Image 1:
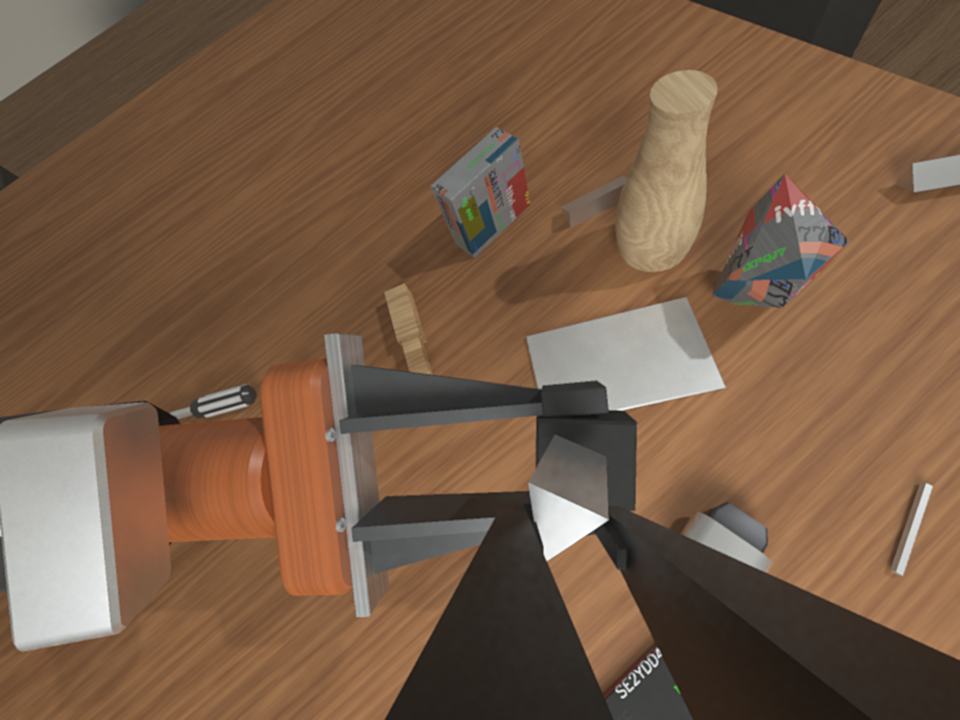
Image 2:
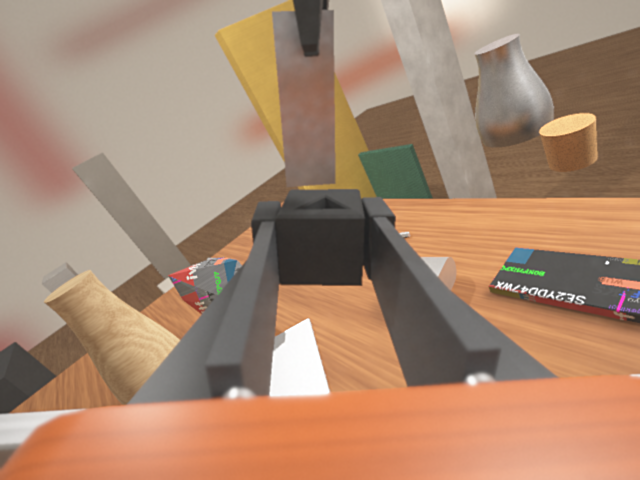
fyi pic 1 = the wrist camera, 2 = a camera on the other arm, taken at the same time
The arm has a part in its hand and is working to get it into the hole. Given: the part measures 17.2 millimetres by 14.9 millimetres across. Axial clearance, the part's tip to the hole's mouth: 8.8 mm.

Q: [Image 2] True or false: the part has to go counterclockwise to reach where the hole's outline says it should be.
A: False.
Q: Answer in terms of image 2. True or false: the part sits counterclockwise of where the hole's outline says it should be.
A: True.
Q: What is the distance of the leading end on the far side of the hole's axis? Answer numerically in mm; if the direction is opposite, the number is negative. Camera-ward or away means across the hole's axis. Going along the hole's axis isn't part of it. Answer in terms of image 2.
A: 0.6
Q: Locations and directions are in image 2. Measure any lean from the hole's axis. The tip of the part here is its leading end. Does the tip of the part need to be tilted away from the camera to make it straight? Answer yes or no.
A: no
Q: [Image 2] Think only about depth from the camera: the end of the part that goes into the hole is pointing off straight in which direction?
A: Away from the camera
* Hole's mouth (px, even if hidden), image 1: [572, 466]
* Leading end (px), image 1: [574, 459]
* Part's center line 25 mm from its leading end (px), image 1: [568, 483]
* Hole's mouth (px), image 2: [323, 203]
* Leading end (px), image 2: [310, 180]
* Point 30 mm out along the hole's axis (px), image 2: [322, 118]
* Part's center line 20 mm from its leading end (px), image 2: [307, 123]
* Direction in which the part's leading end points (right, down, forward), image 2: [0.03, 0.87, 0.49]
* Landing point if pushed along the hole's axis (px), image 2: [310, 203]
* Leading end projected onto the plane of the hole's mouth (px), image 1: [573, 452]
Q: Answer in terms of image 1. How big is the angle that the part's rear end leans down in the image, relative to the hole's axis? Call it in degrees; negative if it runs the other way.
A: 0
